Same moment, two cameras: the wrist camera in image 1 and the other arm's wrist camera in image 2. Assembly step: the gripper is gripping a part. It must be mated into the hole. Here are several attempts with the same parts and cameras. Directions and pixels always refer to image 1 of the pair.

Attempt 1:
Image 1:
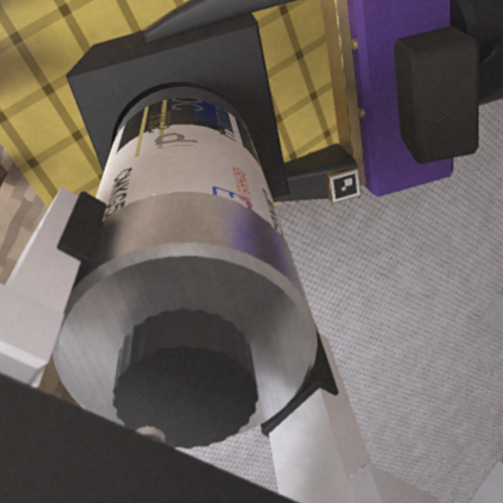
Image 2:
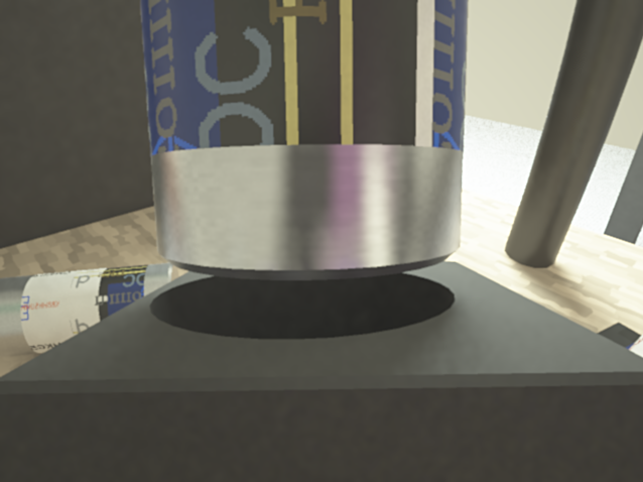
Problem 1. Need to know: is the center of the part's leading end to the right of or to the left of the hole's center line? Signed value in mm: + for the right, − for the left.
1.7
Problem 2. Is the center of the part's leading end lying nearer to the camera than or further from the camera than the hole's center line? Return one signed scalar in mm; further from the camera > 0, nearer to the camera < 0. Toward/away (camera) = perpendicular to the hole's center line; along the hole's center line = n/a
-2.4
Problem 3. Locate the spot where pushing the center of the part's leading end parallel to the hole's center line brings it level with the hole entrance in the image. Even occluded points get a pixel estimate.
(183, 147)

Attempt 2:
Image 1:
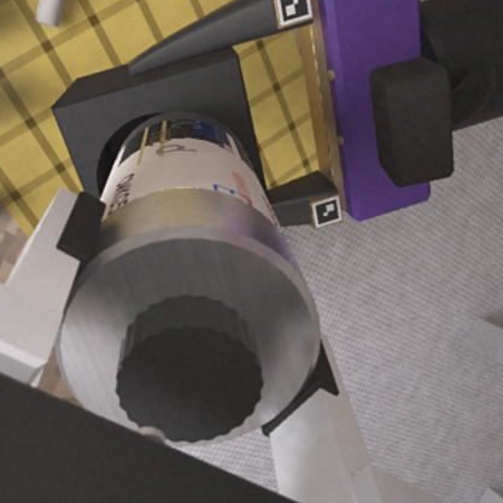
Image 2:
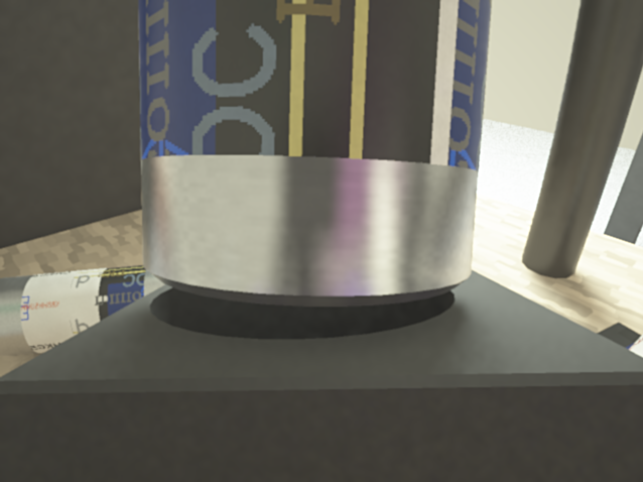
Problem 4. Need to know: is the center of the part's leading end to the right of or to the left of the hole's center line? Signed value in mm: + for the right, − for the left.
8.3
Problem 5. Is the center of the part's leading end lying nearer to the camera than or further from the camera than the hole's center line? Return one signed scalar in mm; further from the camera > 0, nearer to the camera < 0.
-3.8
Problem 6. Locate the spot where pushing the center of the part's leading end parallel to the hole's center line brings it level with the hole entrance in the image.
(182, 172)

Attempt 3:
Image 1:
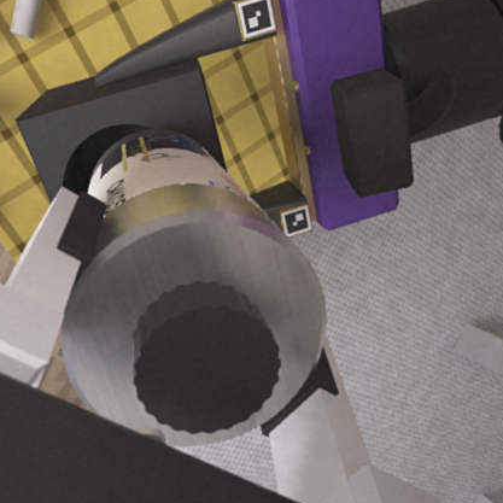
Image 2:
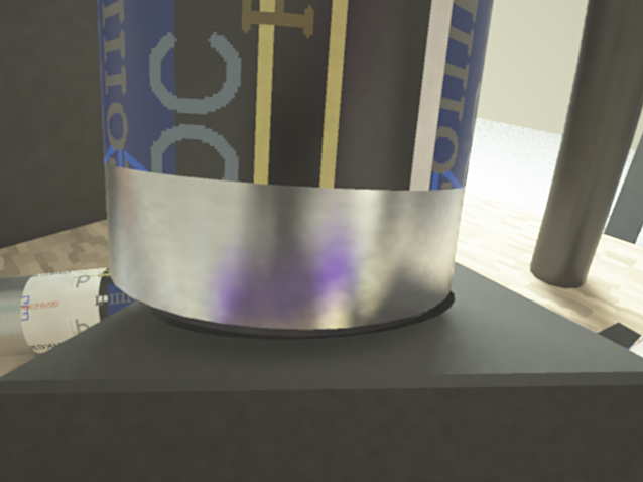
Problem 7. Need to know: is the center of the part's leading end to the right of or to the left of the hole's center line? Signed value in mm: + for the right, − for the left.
12.1
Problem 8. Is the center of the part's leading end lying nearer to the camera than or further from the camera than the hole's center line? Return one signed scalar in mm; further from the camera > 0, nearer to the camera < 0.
-1.8
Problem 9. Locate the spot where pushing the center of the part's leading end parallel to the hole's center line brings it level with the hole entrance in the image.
(156, 190)

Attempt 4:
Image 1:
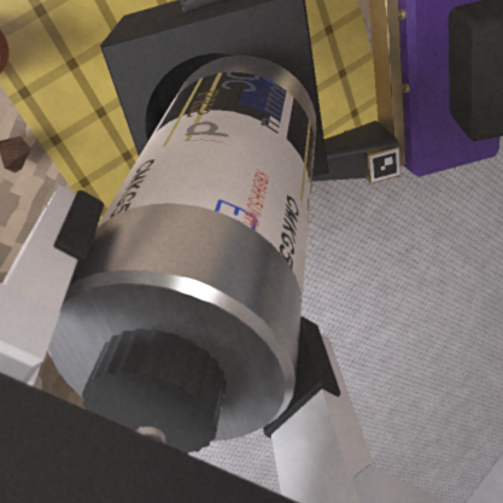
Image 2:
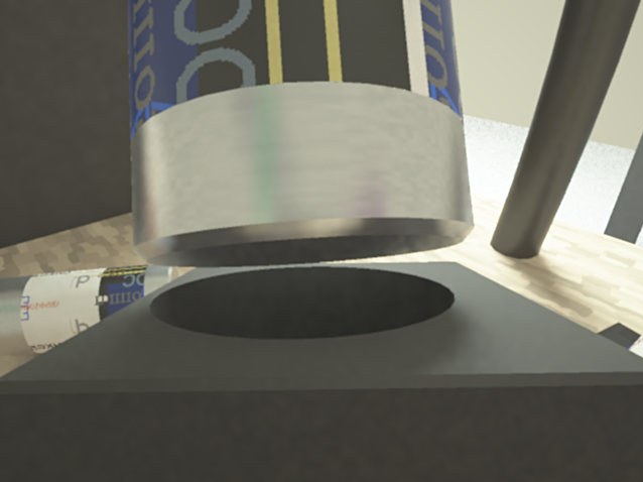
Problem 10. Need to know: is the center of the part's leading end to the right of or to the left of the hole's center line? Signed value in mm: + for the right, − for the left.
12.0
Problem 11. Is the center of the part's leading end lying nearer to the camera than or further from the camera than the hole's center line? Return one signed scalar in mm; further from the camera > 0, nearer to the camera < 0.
-3.1
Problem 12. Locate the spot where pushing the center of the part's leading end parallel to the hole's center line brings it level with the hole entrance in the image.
(241, 117)
